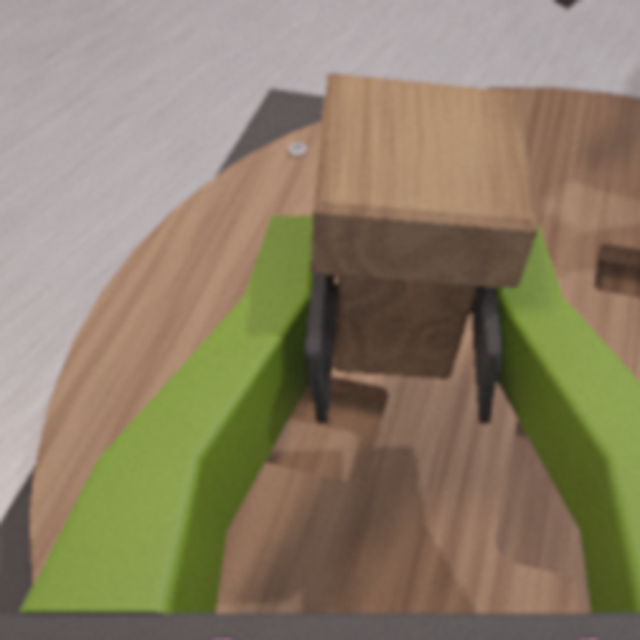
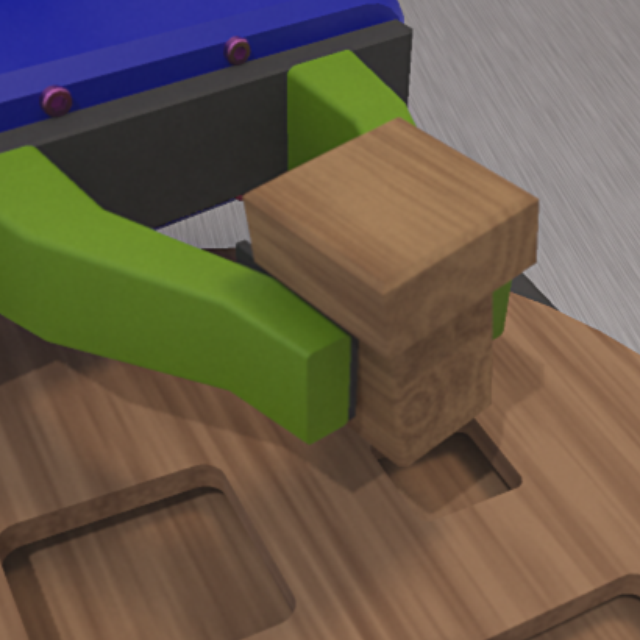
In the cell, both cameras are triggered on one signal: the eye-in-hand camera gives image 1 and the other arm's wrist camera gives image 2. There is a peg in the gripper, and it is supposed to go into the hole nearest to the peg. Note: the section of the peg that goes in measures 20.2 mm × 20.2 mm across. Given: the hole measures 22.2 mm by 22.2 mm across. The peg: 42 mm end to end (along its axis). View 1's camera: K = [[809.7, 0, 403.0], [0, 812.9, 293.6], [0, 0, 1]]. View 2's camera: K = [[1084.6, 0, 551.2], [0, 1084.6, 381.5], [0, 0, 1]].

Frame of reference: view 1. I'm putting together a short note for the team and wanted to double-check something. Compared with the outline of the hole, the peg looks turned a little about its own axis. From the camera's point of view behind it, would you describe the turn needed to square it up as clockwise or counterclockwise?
Clockwise

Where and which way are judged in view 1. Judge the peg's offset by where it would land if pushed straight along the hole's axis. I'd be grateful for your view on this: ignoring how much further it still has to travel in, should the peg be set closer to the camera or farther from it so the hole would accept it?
closer

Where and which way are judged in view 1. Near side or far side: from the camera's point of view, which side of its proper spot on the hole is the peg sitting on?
Far side

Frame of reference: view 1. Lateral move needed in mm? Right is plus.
-14.1 mm

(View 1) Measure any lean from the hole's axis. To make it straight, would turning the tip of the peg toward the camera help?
Yes

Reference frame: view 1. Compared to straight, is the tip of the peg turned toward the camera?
No

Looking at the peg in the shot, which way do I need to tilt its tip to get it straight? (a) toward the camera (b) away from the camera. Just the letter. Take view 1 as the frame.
a

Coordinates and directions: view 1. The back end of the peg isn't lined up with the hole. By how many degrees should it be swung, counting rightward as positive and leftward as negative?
-7°
